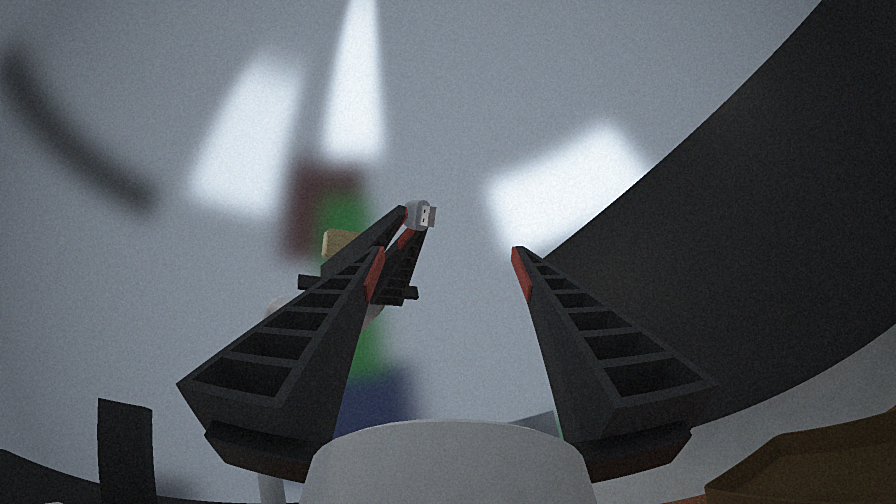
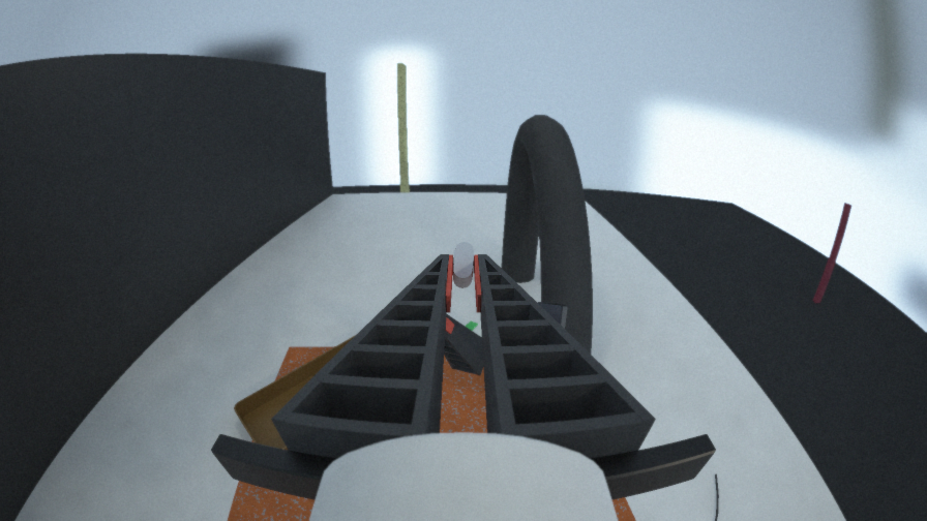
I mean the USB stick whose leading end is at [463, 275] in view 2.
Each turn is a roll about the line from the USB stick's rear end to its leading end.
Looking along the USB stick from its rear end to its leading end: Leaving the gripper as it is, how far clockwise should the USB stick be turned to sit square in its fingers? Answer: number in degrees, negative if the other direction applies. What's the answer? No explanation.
-4
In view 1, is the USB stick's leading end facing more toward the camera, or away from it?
Toward
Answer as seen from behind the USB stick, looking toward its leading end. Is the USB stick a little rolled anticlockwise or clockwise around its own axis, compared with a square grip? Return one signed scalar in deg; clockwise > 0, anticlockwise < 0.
4
